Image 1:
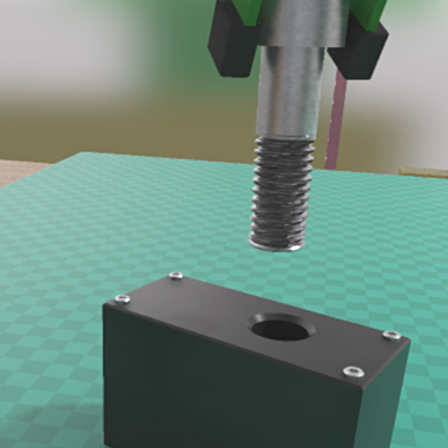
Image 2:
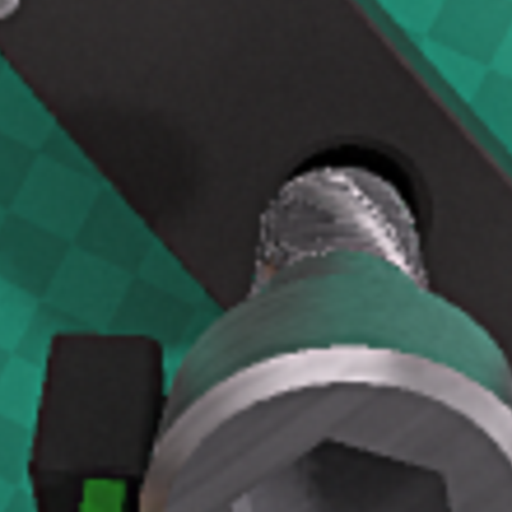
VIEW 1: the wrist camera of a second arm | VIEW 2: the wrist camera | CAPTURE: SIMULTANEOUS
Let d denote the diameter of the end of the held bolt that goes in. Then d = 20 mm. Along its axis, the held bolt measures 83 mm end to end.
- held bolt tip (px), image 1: [276, 244]
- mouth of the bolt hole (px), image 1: [280, 326]
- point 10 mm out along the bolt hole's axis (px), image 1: [283, 300]
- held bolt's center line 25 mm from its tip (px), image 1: [282, 172]
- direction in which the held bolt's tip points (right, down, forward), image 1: [-0.02, 0.91, 0.41]
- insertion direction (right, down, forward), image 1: [-0.03, 0.92, 0.40]
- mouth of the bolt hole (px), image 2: [349, 214]
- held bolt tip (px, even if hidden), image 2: [337, 236]
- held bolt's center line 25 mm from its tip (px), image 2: [339, 297]
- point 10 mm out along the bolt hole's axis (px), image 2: [351, 232]
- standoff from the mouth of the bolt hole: 29.2 mm
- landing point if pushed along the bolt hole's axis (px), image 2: [332, 181]
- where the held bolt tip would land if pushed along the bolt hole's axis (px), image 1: [268, 321]
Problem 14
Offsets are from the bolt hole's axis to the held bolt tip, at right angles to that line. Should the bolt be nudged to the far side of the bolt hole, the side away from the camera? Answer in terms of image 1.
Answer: No
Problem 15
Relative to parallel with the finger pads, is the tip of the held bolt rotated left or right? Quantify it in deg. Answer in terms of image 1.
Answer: 1° right
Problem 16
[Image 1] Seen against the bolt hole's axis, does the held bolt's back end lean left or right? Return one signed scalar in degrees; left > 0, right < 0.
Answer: 1
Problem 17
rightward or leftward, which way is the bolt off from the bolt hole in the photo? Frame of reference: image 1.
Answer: leftward
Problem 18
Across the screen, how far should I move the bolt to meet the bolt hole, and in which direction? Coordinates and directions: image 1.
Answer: 4.5 mm to the right
